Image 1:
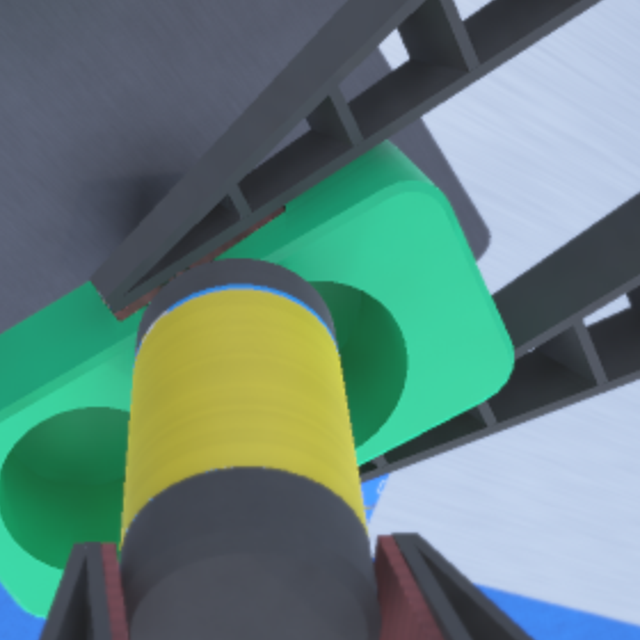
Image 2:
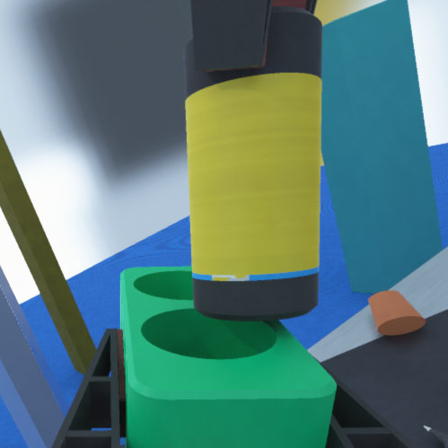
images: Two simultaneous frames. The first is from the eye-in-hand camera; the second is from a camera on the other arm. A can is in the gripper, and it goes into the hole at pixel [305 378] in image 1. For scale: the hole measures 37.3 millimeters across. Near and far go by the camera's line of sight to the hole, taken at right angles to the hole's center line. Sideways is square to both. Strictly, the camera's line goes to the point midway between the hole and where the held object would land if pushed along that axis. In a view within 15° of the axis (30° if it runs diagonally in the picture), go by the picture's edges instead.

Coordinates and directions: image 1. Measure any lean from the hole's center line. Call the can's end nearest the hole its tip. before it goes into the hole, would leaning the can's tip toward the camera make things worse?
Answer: yes
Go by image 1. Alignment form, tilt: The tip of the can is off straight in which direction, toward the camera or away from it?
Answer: The tip is off straight by 5° toward the camera.
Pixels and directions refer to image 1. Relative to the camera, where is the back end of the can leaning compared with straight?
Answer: Away from the camera
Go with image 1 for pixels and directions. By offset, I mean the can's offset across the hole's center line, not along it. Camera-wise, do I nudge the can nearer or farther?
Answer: farther
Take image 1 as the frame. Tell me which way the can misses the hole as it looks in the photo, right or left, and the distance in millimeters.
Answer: Left, 9 millimeters
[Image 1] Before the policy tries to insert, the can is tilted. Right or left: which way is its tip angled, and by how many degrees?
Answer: Right, 10 degrees
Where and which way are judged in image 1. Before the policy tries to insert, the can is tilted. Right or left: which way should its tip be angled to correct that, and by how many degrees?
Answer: Left, 10 degrees
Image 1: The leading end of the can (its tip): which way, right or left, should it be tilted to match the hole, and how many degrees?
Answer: Left, 10°
